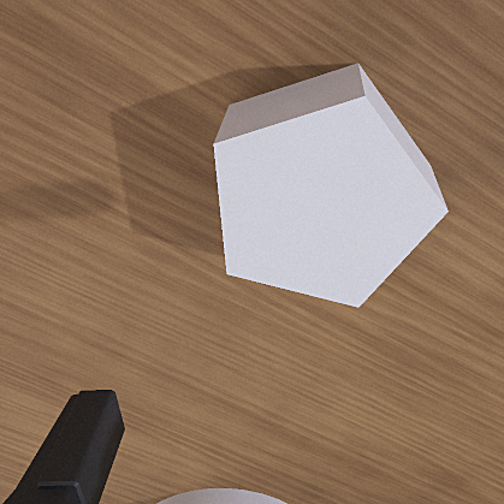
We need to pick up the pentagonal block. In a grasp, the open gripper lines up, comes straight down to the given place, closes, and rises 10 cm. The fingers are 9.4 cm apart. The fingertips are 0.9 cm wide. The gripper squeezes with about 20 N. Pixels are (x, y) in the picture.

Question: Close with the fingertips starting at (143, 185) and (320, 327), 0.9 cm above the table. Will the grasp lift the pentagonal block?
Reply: No
